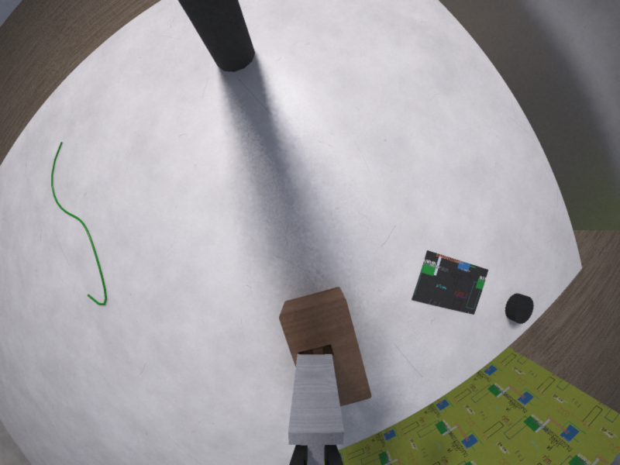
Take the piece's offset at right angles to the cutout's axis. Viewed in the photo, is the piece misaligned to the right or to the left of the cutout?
Left
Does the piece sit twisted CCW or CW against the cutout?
It sits twisted 16° CW.
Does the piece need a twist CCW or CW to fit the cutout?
It needs a 16° twist CCW.
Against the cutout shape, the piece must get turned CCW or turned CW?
CCW
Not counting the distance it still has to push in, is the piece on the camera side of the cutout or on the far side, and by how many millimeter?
On the camera side, 1.7 mm.
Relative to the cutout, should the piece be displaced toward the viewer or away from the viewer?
Away from the viewer
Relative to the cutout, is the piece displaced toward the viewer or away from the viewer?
Toward the viewer
